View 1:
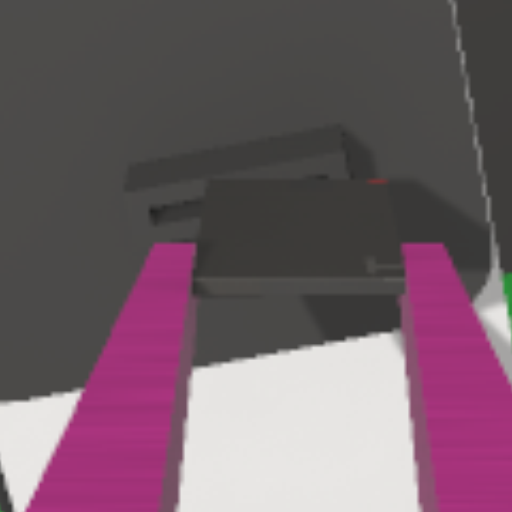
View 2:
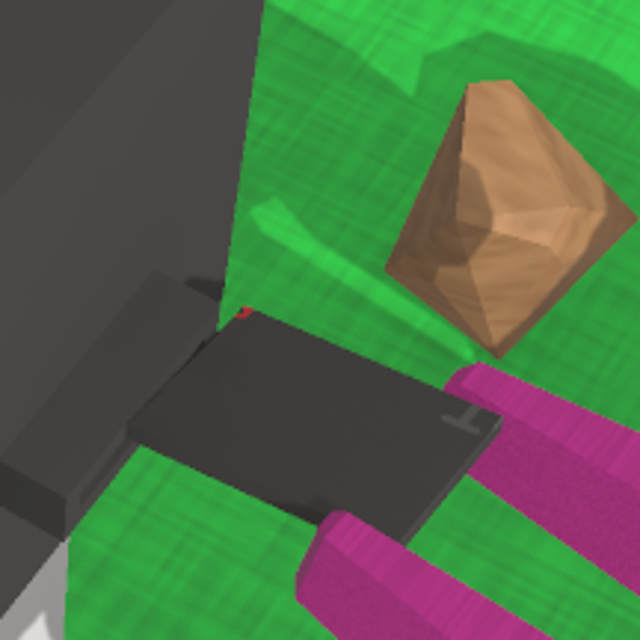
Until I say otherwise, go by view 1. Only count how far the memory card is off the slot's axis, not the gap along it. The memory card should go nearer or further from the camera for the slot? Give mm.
Further, 2 mm.
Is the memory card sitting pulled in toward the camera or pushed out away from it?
Pulled in toward the camera, 2 mm.
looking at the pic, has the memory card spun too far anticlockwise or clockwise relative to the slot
clockwise
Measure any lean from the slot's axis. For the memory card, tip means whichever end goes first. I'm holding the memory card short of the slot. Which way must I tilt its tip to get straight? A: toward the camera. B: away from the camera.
A
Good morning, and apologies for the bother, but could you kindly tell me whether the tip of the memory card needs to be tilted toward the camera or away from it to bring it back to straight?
Toward
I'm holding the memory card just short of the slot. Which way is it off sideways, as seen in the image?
Right.
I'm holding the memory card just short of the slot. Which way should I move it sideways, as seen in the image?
Left.
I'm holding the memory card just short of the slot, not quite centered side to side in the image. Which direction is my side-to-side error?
Rightward.
